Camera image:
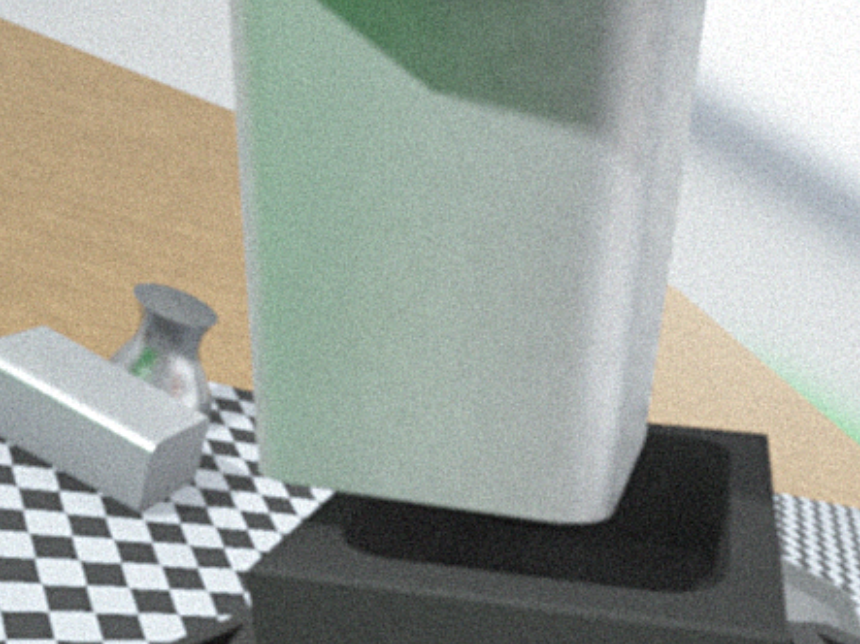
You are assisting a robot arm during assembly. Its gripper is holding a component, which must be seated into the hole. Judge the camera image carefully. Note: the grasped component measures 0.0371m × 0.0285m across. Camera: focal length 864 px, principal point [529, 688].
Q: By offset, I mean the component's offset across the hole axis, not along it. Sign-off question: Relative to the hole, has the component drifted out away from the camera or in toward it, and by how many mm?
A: Out away from the camera, 1 mm
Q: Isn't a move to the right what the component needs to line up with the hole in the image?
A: Yes
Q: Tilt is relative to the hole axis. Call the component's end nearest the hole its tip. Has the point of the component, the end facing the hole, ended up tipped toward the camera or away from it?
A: Toward the camera
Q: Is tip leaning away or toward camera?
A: toward
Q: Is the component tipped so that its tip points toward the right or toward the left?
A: Its tip points toward the left.
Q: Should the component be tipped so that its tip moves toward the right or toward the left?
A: Its tip should move toward the right.
